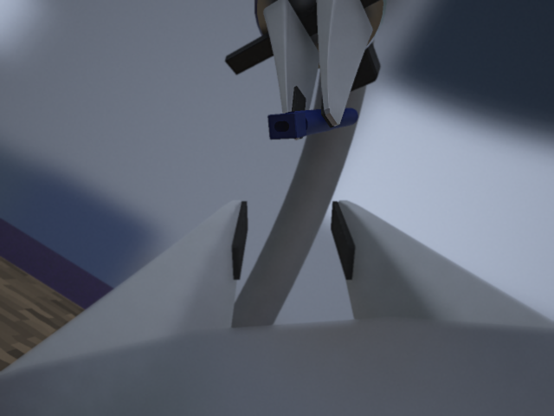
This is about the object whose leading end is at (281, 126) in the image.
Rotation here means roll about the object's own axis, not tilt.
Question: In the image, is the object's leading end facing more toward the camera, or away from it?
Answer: toward
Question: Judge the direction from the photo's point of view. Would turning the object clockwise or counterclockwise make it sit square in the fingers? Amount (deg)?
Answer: counterclockwise, 15.6°
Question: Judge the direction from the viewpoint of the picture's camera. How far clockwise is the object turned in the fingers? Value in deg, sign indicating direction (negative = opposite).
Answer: +15.6
